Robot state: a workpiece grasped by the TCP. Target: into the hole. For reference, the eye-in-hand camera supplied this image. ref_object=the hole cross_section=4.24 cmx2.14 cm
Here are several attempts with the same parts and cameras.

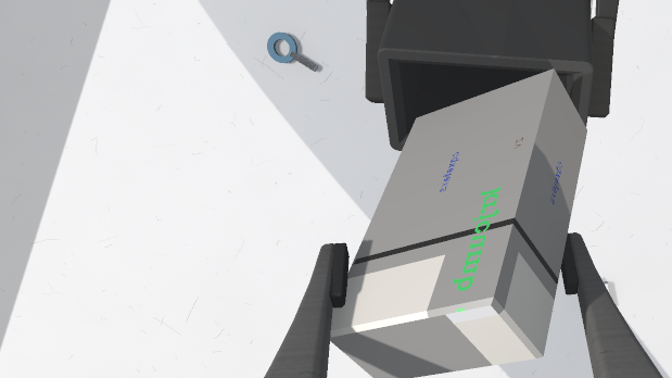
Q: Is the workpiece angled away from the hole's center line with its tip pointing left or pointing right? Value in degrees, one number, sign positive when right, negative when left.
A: 8
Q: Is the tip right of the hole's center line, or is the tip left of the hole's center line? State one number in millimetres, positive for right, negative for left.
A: 4.0
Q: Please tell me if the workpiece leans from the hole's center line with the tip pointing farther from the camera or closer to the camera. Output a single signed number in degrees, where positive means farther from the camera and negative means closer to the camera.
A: -2
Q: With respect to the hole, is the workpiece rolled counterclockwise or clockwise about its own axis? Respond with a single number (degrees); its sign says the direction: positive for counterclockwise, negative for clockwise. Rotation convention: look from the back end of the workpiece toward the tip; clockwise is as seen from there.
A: 31
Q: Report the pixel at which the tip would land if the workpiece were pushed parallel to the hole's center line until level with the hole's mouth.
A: [502, 110]

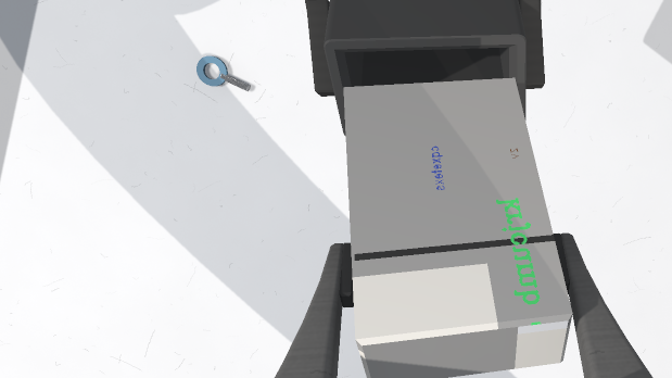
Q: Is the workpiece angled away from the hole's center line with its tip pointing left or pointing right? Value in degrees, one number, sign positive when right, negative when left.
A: -4
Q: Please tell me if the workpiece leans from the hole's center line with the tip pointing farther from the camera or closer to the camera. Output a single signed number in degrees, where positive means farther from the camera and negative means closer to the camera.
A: -6
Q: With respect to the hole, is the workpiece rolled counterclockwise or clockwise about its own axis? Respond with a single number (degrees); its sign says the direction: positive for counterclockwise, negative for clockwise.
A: -1
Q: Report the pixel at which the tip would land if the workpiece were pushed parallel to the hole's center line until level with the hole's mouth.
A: [431, 62]

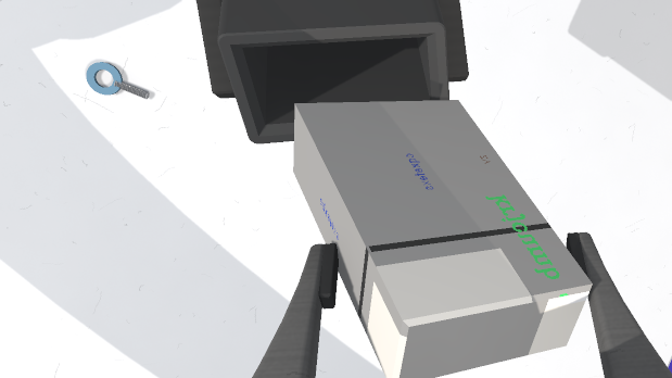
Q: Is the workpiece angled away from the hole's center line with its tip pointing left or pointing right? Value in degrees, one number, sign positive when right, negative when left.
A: -15
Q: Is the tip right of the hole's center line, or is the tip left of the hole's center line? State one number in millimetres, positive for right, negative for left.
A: 6.3
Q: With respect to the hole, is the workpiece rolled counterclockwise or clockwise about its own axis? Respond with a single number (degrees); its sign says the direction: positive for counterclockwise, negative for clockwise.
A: -13
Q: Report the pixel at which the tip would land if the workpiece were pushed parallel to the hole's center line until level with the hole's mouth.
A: [372, 101]
